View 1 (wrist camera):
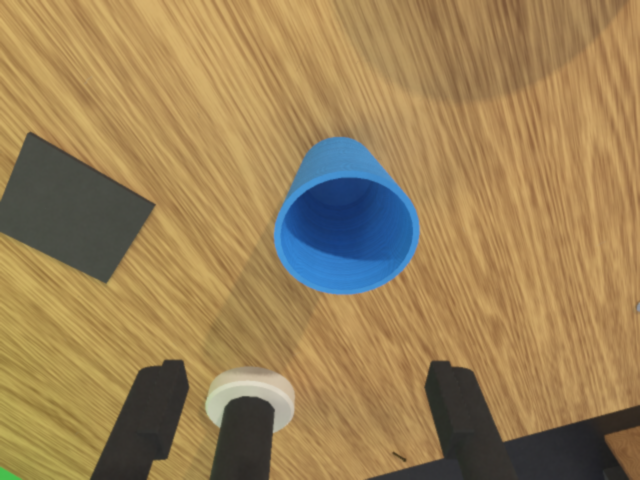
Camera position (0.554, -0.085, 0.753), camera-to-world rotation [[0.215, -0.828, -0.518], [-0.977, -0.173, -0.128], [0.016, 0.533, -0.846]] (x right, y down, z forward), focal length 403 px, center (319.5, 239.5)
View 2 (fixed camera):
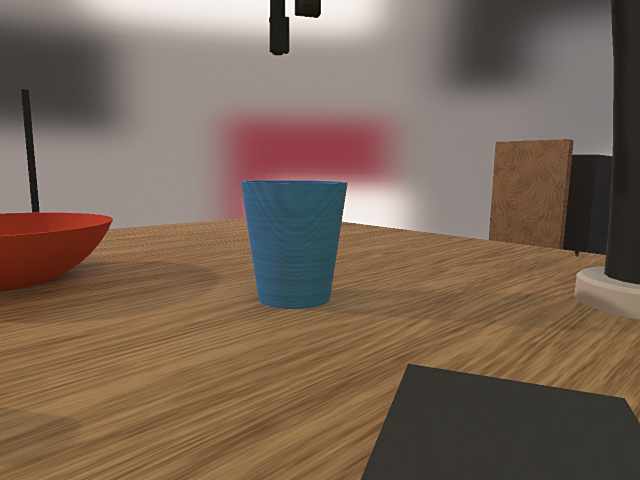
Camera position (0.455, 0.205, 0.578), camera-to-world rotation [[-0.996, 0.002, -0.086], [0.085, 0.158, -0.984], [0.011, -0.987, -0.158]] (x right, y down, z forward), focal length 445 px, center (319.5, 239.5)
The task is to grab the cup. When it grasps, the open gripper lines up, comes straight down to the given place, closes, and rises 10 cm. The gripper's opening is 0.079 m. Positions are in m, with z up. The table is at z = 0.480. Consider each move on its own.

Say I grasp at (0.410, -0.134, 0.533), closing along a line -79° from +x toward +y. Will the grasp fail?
Yes.

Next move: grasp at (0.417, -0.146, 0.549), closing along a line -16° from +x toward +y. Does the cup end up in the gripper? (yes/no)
no

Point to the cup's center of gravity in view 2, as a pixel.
(294, 244)
